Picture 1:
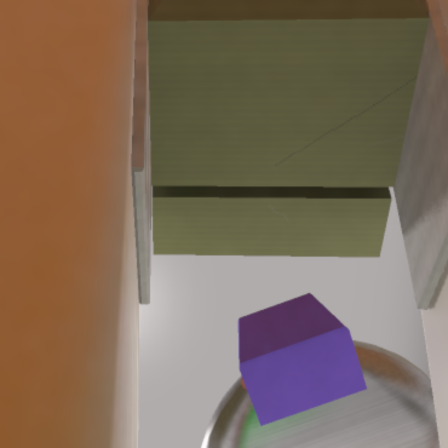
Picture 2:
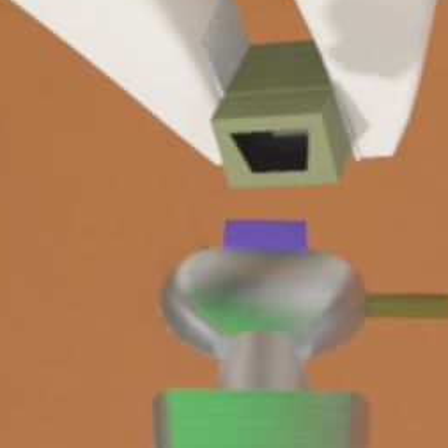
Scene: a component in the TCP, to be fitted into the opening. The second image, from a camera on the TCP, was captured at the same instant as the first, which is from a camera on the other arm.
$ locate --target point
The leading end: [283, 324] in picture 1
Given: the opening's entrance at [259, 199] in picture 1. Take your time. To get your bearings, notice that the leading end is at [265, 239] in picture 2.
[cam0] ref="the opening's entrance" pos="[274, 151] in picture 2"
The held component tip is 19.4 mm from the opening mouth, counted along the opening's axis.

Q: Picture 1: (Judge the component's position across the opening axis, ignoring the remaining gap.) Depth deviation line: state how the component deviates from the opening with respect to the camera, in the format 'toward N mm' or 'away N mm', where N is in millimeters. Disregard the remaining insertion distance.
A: away 2.2 mm
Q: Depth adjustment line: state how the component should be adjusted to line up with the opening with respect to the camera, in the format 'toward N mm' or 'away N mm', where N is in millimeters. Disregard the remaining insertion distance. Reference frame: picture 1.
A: toward 2.2 mm
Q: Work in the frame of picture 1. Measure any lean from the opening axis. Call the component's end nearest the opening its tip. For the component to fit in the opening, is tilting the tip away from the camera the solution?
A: No
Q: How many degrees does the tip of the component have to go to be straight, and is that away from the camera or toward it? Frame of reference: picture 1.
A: 8°, toward the camera
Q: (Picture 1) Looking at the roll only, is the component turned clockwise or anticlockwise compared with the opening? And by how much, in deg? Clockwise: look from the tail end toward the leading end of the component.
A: Clockwise, 13°
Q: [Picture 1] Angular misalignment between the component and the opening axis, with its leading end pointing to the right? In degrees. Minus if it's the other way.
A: -19
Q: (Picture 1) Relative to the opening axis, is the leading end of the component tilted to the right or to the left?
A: Left
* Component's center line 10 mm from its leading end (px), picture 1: [307, 394]
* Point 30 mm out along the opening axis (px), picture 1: [243, 399]
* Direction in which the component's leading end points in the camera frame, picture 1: [-0.34, -0.84, -0.42]
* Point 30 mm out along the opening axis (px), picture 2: [216, 279]
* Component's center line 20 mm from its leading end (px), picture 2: [263, 308]
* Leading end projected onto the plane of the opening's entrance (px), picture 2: [298, 159]
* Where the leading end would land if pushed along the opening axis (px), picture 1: [299, 185]
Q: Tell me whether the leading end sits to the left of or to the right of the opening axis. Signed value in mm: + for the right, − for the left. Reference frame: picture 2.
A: 3.9
